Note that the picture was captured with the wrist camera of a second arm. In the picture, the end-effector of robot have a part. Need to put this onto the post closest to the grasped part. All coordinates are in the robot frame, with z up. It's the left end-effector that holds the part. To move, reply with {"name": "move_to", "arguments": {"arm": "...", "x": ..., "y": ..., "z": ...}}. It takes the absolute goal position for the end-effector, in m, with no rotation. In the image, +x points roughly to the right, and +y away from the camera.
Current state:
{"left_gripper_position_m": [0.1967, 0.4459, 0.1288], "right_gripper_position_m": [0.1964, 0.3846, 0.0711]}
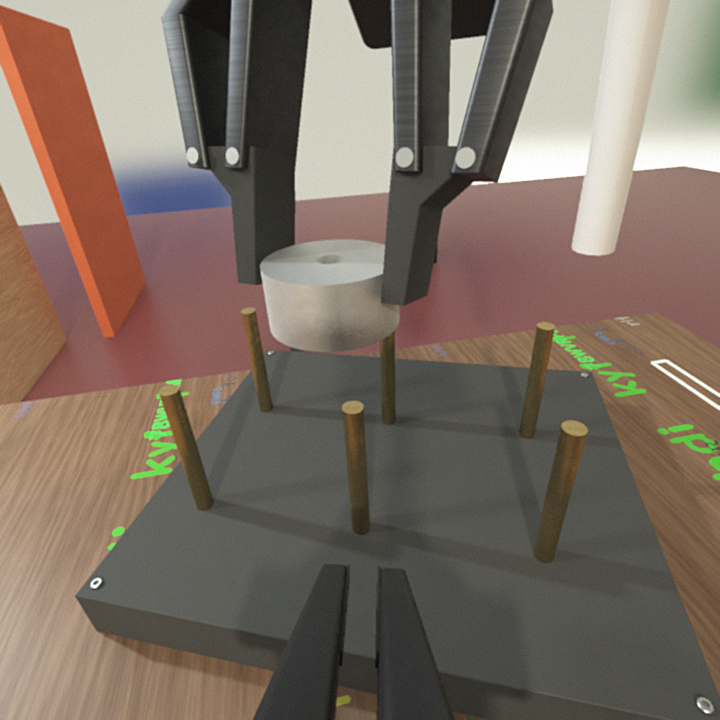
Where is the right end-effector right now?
[0.1964, 0.3846, 0.0711]
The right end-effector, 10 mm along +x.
{"name": "move_to", "arguments": {"arm": "right", "x": 0.2064, "y": 0.3846, "z": 0.0711}}
